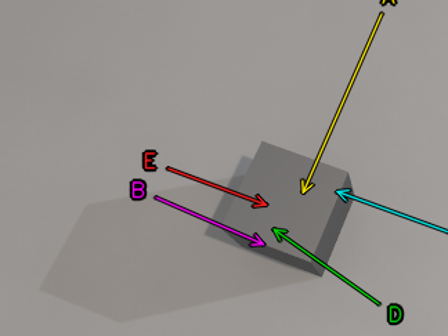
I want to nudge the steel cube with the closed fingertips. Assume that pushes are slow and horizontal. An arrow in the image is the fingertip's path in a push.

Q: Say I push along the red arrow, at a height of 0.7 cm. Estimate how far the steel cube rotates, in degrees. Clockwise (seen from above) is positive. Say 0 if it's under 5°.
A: 0
